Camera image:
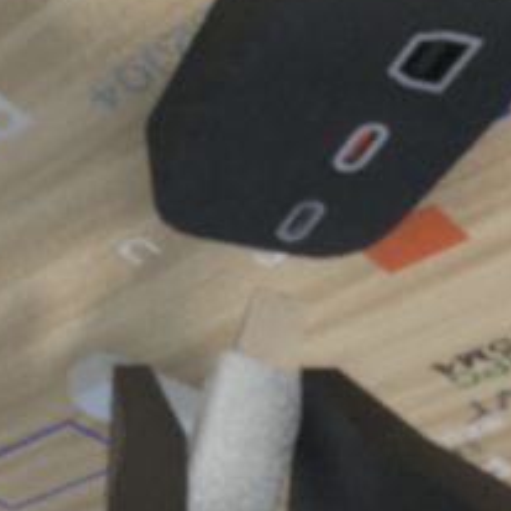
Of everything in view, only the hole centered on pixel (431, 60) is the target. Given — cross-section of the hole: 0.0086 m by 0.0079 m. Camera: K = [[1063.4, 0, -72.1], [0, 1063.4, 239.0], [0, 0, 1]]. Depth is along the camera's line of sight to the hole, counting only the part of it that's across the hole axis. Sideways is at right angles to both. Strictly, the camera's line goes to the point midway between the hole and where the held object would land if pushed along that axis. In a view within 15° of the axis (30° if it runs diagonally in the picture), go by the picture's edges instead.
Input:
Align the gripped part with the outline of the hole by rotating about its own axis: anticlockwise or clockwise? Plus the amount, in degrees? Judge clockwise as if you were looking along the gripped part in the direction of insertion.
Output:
clockwise, 13°
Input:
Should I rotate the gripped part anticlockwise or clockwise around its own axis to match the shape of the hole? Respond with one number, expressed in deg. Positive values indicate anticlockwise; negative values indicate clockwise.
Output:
-13
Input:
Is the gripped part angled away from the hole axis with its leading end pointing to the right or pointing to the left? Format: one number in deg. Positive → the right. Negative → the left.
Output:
+22
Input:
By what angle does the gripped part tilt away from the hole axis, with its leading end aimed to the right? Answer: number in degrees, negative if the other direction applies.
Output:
+22
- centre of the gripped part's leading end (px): x=277, y=305
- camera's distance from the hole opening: 17.7 cm
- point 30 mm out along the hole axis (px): x=490, y=215
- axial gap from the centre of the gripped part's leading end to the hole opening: 37 mm
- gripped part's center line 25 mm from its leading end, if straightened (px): x=311, y=473
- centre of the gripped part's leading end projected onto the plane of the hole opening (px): x=238, y=116
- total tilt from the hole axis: 22°
